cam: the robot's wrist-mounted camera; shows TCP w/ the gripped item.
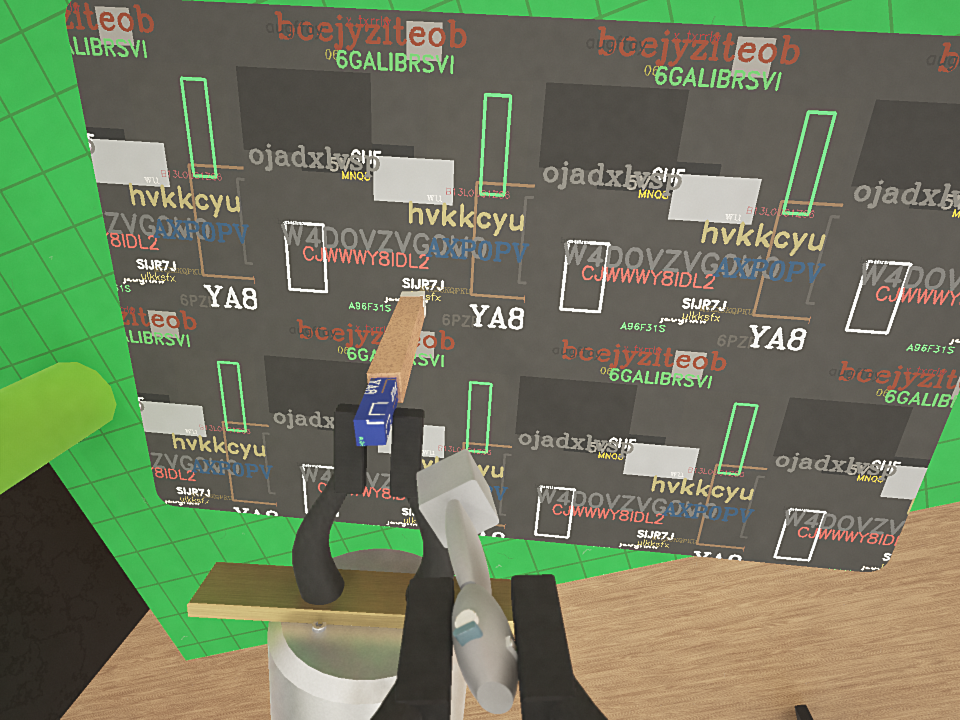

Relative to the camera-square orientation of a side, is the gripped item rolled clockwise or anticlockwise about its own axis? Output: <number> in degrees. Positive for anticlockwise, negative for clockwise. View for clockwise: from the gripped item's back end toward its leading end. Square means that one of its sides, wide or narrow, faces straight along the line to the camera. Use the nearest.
17.0
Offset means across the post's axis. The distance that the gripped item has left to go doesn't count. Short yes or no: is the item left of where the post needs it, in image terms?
No
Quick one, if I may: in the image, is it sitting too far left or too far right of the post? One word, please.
right
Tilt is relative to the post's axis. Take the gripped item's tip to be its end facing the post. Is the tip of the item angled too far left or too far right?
Too far left
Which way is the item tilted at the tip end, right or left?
Left
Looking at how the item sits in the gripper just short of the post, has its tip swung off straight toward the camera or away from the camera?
Its tip has swung 1.8° away from the camera.
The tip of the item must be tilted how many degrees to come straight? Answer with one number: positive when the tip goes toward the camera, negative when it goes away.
+1.8°
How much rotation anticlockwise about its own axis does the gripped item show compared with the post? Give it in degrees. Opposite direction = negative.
23.7
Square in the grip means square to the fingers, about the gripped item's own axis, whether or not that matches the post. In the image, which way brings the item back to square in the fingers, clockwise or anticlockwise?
clockwise
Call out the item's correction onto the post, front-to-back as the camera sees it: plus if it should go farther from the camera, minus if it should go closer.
-11.0 mm
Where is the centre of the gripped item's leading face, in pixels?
(453, 481)
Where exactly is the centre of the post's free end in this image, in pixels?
(369, 432)
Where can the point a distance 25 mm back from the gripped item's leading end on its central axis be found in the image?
(464, 536)
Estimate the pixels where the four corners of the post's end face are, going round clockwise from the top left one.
(353, 420), (383, 419), (386, 445), (356, 445)
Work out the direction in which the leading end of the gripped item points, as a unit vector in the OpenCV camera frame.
[-0.16, -0.37, 0.92]
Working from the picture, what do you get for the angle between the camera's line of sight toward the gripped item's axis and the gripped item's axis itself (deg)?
35.0
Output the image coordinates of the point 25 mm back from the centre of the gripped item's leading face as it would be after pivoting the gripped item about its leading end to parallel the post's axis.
(450, 537)
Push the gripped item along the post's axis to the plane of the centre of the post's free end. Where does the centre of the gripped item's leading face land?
(453, 478)
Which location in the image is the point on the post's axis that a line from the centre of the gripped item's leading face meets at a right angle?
(369, 435)
